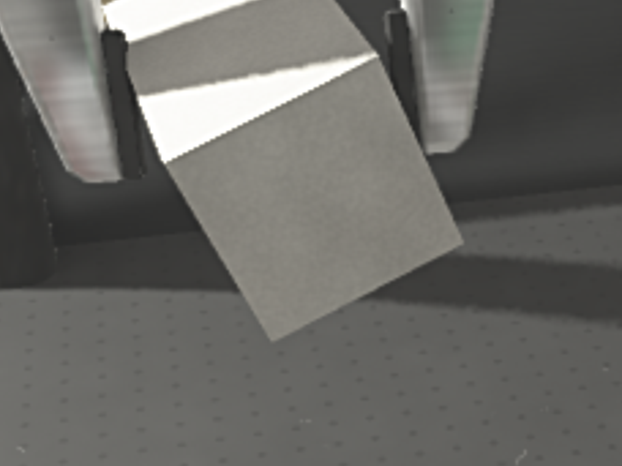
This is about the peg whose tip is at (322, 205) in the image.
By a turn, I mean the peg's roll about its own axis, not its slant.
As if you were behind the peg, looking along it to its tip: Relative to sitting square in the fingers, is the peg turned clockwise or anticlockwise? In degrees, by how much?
19° clockwise
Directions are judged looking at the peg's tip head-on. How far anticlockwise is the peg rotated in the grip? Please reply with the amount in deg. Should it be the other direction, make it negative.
+19
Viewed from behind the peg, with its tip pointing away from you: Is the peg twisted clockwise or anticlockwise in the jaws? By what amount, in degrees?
19° clockwise
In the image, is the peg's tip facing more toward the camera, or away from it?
Toward
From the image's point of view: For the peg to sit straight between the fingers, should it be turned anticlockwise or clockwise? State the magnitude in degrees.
19° clockwise
